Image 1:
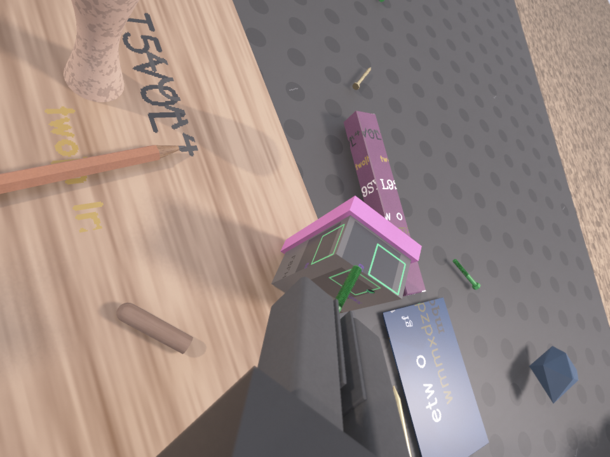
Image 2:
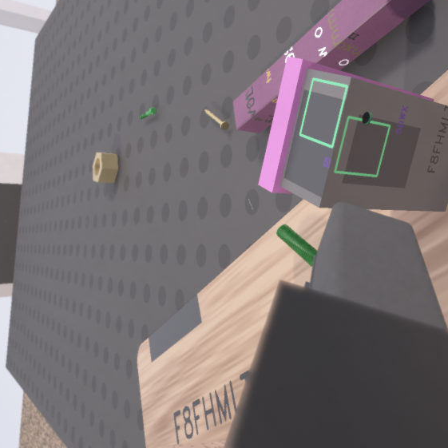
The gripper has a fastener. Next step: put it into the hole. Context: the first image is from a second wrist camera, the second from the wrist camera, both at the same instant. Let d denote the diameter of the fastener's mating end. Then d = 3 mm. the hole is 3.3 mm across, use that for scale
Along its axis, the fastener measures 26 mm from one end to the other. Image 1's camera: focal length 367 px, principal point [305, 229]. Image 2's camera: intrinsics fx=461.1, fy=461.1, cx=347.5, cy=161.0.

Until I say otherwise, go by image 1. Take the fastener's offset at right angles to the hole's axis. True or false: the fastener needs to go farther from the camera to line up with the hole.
True
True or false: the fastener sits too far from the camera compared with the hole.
False
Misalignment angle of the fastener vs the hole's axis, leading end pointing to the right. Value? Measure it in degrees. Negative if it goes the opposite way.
9
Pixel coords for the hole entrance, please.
[370, 291]
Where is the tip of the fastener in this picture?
[357, 268]
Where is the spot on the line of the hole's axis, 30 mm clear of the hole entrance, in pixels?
[349, 365]
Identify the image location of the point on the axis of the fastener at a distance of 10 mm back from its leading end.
[342, 295]
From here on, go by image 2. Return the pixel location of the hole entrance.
[367, 118]
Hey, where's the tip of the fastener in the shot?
[282, 230]
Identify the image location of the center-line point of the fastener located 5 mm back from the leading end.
[296, 242]
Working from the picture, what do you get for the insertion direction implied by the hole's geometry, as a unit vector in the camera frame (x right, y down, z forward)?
[-0.64, -0.26, 0.72]
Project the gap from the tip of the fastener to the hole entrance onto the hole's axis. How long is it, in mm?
12 mm
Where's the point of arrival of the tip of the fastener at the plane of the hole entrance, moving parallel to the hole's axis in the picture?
[252, 210]
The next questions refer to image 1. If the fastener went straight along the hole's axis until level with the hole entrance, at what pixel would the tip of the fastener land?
[367, 236]
